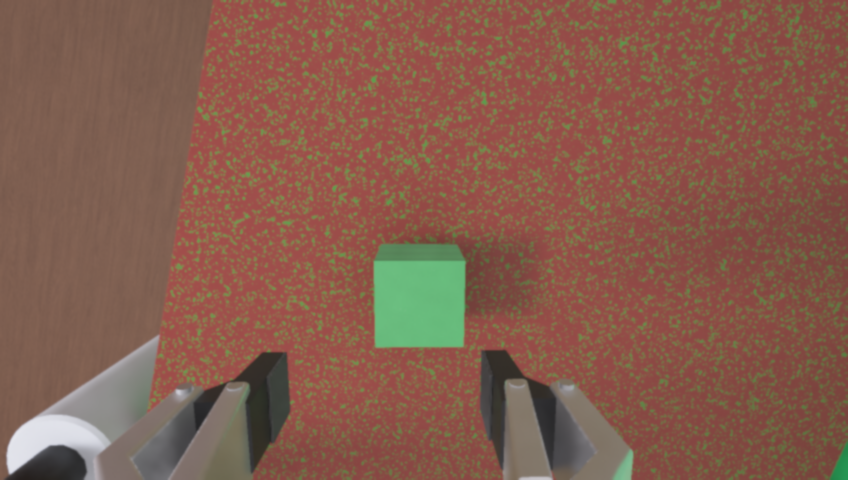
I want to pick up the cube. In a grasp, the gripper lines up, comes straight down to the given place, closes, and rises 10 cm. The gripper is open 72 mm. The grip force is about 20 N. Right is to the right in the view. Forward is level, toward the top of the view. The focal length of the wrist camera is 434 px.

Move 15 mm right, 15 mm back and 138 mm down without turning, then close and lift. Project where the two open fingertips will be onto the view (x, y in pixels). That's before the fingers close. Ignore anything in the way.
[369, 303] and [473, 302]

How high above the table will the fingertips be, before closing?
50 mm

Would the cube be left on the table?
No.

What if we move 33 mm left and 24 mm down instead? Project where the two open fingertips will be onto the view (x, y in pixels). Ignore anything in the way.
[228, 354] and [396, 353]

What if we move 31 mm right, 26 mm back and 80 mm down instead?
[386, 353] and [513, 352]

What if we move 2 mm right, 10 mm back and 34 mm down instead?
[316, 364] and [473, 363]
